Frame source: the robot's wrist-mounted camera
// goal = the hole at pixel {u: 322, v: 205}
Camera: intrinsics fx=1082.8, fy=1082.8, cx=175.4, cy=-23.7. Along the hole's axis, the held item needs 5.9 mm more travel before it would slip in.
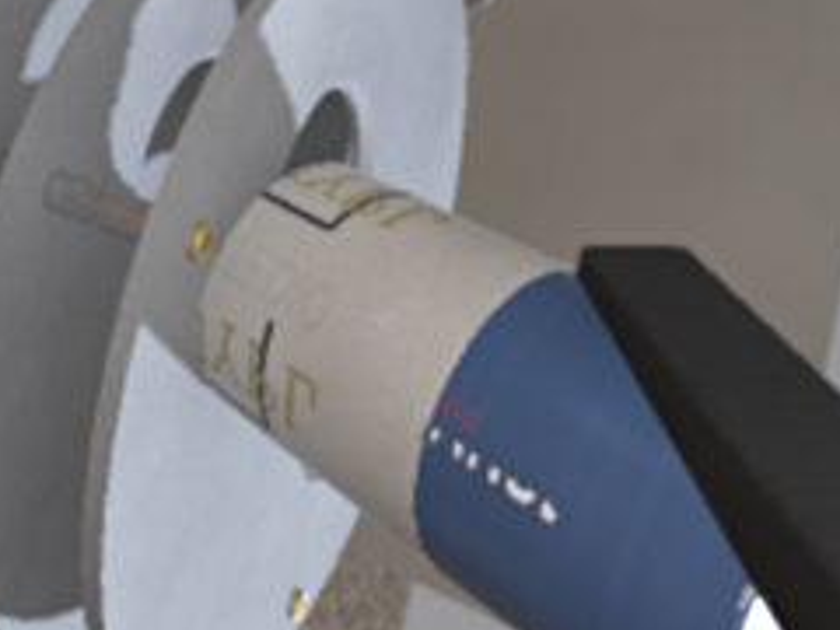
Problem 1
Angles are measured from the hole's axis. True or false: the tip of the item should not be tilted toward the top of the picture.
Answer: True
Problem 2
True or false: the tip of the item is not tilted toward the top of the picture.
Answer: False
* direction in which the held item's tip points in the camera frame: [-0.61, -0.20, 0.77]
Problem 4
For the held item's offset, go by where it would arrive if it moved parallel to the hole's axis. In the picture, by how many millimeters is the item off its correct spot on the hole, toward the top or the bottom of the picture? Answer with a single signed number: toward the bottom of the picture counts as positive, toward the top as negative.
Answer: +11.2 mm
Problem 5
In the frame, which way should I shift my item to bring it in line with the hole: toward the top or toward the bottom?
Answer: top
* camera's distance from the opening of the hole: 15.9 cm
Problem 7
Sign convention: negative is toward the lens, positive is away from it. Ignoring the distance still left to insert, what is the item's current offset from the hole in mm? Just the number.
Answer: -16.7
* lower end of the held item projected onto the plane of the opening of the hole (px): (257, 273)
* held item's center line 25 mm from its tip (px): (460, 386)
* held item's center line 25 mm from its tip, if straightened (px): (498, 359)
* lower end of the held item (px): (299, 288)
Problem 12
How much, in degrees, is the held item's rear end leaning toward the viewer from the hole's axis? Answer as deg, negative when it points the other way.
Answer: +20
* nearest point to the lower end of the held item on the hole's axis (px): (361, 217)
